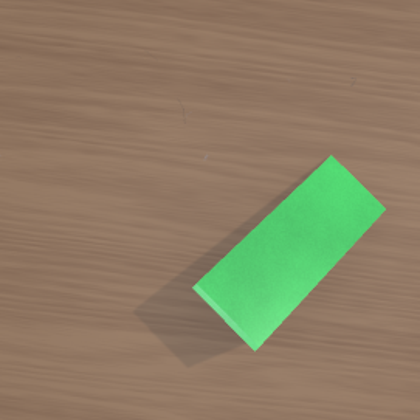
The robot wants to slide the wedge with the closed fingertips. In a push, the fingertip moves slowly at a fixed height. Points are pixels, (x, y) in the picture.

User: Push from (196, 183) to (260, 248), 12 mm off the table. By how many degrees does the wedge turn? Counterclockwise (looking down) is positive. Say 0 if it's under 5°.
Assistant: 0
